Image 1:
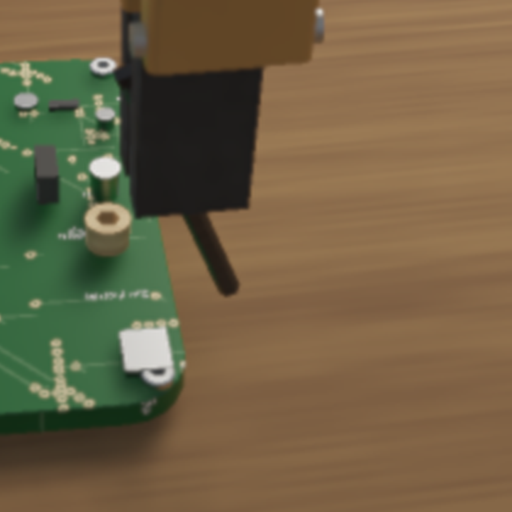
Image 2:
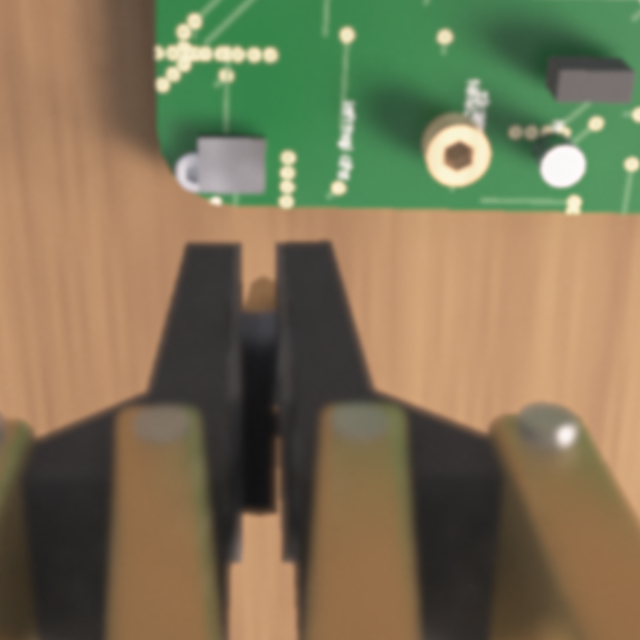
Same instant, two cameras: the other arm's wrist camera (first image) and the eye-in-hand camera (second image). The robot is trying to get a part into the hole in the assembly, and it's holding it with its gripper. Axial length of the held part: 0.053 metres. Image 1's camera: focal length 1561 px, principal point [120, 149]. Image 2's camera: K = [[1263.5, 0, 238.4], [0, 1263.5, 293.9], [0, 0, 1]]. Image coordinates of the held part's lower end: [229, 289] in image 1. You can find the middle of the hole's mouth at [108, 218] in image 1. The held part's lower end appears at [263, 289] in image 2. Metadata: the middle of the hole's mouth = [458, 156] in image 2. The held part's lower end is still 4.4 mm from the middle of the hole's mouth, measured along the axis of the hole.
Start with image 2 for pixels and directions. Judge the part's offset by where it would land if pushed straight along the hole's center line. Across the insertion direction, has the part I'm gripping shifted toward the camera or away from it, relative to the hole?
It has shifted away from the camera.

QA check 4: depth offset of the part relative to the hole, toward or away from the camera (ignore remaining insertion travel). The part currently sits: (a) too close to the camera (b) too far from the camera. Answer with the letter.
b

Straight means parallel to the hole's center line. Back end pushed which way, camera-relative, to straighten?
Away from the camera.

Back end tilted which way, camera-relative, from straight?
Toward the camera.

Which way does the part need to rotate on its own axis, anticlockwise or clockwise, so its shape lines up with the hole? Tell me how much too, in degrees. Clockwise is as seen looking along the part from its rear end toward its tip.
clockwise, 2.0°

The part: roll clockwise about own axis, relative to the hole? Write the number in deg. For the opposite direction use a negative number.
-2.0

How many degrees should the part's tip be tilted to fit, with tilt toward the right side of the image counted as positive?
3.4°

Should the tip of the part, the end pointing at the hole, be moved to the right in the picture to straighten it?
Yes

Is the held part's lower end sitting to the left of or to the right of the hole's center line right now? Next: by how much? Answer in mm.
left, 29.3 mm

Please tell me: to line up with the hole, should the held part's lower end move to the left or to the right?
right
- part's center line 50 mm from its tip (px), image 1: [131, 80]
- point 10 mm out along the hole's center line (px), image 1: [108, 176]
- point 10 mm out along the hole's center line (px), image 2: [470, 182]
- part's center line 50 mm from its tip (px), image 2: [258, 328]
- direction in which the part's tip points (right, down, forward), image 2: [0.03, -0.08, 1.00]
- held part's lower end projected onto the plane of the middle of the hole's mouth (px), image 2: [263, 276]
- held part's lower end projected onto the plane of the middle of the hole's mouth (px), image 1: [228, 308]

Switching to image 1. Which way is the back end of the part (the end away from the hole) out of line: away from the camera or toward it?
Toward it

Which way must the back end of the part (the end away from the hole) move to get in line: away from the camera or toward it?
Away from the camera

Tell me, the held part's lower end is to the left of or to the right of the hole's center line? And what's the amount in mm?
right, 22.3 mm

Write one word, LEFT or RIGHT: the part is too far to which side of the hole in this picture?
RIGHT

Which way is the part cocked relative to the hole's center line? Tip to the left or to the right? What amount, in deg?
right, 20.7°

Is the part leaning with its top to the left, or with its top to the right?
Top to the left
